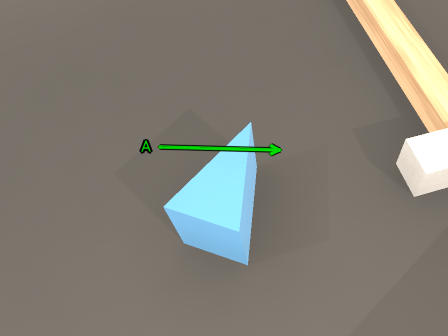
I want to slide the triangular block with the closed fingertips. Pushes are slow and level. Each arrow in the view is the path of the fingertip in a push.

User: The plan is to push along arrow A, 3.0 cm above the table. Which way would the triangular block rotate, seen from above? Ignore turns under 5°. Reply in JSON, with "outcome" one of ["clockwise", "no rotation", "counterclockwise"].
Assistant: {"outcome": "clockwise"}
